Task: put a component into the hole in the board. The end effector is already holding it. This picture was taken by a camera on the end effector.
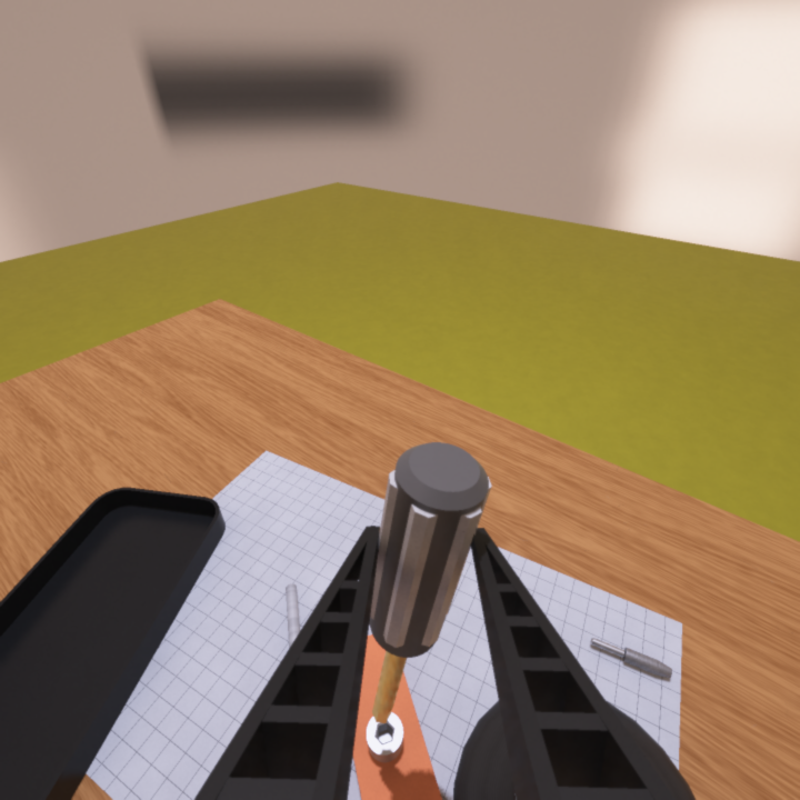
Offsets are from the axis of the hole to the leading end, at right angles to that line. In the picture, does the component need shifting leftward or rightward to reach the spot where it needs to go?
It needs shifting rightward.
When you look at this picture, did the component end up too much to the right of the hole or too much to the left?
left
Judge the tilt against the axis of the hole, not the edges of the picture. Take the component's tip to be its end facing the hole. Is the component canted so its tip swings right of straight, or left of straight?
Left
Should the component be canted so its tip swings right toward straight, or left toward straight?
Right
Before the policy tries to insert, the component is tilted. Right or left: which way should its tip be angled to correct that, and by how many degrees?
Right, 8.6 degrees
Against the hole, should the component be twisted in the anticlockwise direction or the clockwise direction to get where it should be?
anticlockwise
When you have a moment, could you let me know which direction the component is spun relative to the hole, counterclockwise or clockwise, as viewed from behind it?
Clockwise
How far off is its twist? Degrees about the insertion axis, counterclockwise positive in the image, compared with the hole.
-19.8
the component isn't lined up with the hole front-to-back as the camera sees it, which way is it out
forward, toward the camera
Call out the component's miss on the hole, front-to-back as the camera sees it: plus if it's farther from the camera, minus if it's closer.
-3.0 mm
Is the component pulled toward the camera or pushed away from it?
pulled
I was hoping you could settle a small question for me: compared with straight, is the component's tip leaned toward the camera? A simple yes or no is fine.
Yes
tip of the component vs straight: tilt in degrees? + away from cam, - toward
-1.8°
